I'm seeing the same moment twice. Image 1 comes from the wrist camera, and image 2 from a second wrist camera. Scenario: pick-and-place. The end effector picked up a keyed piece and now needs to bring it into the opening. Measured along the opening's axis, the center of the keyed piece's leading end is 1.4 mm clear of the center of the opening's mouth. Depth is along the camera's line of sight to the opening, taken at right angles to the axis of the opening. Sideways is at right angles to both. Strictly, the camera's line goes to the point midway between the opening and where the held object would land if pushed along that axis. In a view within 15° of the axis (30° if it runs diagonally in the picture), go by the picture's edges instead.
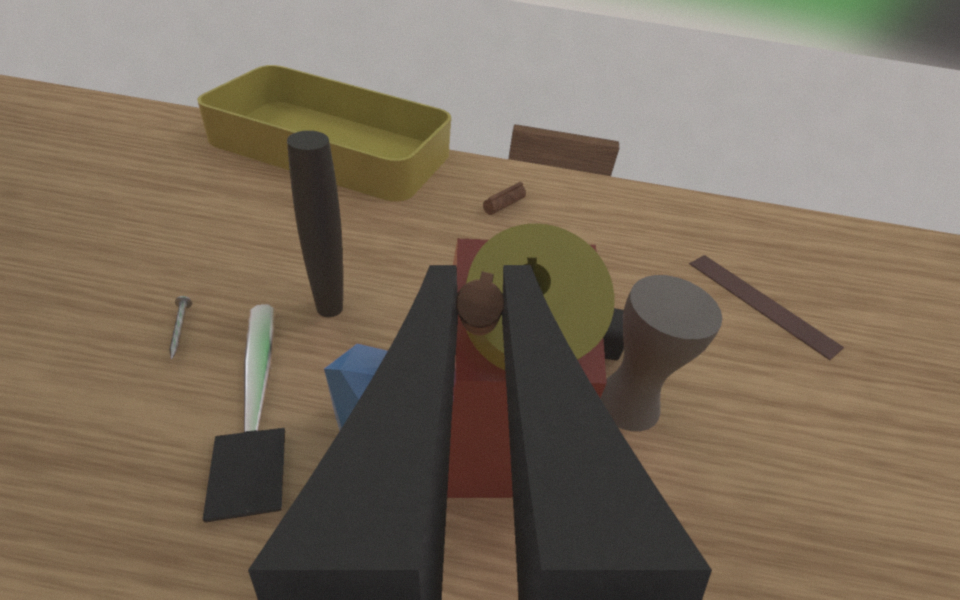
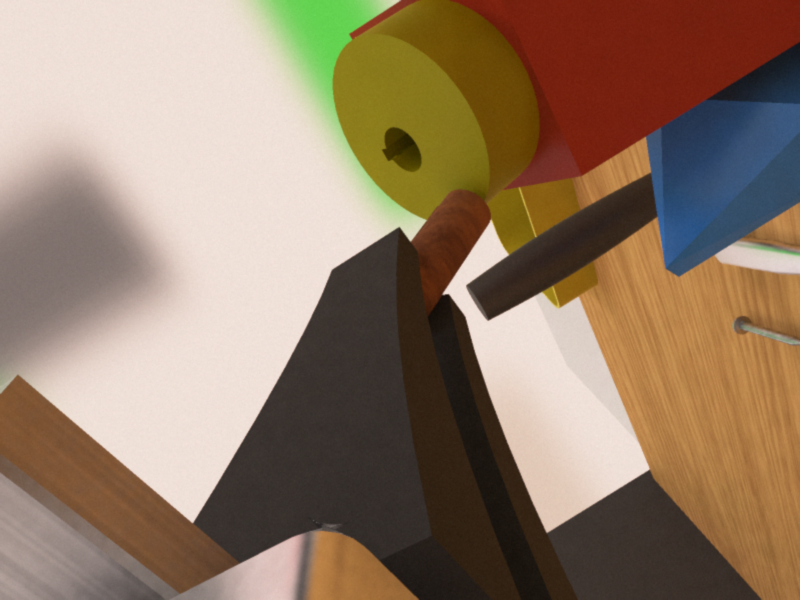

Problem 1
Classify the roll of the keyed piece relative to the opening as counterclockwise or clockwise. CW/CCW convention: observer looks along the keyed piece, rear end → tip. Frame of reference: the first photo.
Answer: clockwise
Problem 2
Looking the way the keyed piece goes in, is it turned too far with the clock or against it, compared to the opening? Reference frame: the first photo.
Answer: With it
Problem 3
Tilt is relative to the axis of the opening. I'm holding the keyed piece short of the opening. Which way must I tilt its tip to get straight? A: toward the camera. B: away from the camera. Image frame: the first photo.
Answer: A
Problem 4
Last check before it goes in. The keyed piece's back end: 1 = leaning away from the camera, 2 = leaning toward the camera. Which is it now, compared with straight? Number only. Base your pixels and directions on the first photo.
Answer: 2
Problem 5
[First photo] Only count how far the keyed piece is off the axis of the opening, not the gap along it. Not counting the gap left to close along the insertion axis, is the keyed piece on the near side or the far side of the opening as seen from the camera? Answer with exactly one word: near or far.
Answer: near
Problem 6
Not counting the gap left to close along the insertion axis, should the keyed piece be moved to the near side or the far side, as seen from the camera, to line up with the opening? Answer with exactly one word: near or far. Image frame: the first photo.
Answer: far
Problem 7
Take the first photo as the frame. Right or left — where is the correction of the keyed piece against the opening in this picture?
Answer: Right
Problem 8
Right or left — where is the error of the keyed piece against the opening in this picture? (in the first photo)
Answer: Left
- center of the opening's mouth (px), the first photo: (532, 279)
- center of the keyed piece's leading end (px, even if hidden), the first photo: (479, 316)
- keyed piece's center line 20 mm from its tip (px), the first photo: (479, 310)
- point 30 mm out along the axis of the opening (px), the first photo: (555, 241)
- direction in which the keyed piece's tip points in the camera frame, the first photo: [0.00, 0.12, 0.99]
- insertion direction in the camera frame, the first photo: [-0.12, 0.31, 0.94]
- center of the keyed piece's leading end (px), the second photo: (468, 209)
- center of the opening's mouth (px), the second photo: (402, 150)
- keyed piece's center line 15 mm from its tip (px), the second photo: (439, 250)
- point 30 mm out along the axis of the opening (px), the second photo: (312, 218)
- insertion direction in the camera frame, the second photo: [0.67, -0.60, 0.44]
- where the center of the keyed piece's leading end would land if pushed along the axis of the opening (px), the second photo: (471, 206)
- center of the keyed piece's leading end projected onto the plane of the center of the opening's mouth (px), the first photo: (479, 317)
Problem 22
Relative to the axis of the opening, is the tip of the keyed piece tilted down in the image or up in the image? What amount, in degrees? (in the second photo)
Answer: 9° up
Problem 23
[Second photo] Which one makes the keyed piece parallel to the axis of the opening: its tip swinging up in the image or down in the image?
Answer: down
